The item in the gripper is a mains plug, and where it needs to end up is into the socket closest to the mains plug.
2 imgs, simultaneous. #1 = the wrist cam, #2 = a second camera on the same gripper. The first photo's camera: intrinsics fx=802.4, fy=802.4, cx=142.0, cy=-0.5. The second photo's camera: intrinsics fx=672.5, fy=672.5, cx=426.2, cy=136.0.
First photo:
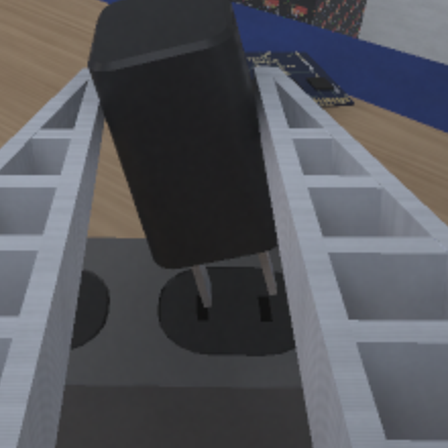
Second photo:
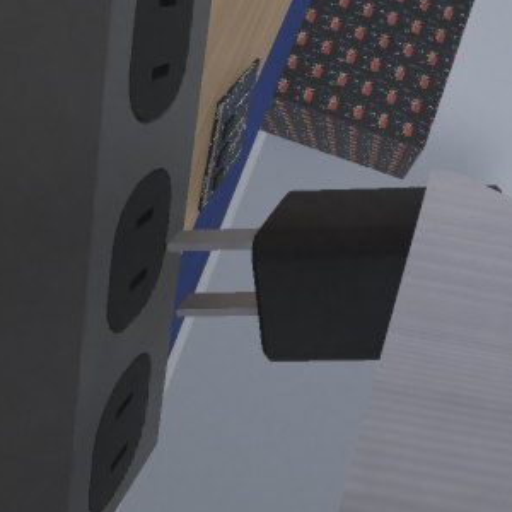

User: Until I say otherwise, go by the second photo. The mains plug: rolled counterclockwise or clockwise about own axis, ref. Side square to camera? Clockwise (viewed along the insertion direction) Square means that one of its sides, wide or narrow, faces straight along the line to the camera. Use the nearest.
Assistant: Counterclockwise

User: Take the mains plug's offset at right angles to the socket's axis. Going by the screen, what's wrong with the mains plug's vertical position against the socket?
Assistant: It's low

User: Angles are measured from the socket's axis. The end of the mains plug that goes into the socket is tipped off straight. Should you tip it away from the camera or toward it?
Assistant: toward

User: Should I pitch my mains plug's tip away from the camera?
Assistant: No.

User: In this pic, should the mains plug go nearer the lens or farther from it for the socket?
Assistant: Farther

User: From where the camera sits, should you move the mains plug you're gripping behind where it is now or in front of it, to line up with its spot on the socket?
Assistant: Behind
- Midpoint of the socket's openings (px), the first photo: (233, 308)
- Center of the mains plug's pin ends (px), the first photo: (239, 290)
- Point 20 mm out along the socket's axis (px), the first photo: (235, 227)
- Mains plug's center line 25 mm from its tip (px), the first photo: (209, 186)
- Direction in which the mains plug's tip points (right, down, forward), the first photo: [0.27, 0.89, 0.36]
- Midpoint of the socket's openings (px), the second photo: (141, 249)
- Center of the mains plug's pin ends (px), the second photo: (177, 273)
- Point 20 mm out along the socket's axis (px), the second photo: (245, 270)
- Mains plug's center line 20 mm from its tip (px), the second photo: (285, 270)
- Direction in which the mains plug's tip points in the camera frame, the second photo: [-1.00, 0.03, 0.05]
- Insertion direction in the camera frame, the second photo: [-0.98, -0.20, -0.01]
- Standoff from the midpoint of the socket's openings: 8.9 mm
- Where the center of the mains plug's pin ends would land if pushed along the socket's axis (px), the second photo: (129, 263)
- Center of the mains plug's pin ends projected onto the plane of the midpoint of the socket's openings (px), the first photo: (238, 326)
